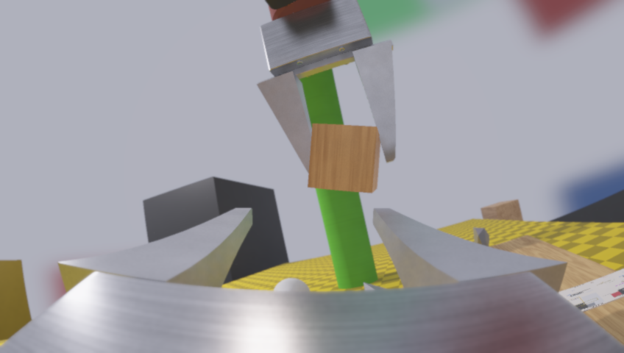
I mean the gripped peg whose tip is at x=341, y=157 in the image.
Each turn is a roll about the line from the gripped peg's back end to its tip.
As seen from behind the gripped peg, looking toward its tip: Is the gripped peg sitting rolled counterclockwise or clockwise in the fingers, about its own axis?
Counterclockwise
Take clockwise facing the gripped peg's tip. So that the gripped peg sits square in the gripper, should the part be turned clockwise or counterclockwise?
Counterclockwise
